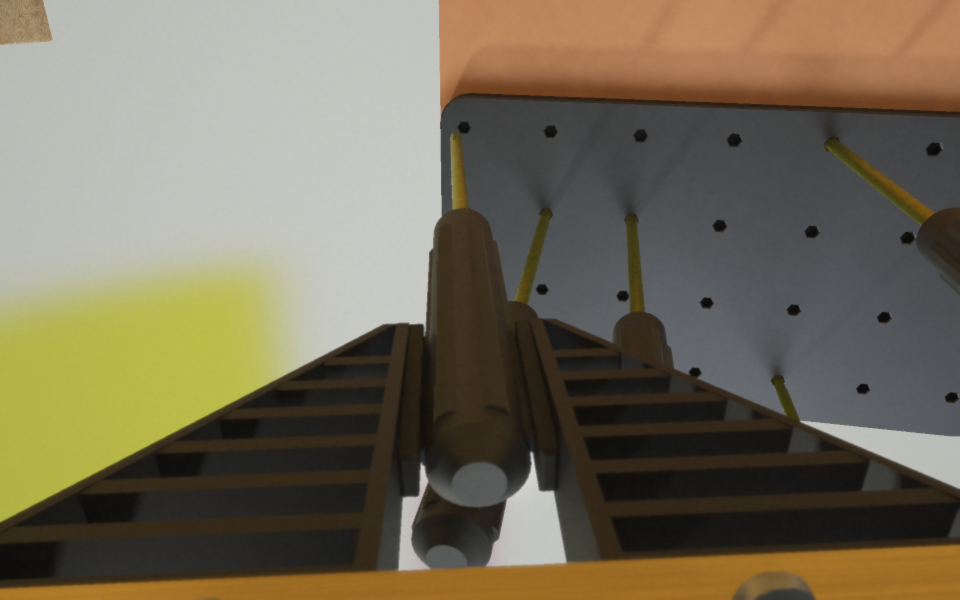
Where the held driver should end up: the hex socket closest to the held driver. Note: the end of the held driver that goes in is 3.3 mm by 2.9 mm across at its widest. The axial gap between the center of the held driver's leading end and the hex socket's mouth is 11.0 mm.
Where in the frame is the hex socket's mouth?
(463, 127)
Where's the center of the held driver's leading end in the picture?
(455, 137)
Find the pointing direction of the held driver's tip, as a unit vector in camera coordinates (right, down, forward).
[-0.05, -0.44, 0.90]
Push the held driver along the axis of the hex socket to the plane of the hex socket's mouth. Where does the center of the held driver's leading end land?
(463, 129)
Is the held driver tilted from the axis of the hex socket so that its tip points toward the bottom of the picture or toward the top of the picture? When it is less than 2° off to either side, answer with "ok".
ok
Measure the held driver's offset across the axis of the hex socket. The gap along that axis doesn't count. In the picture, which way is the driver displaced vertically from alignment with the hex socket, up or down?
Down
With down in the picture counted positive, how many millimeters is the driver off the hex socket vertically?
0.6 mm
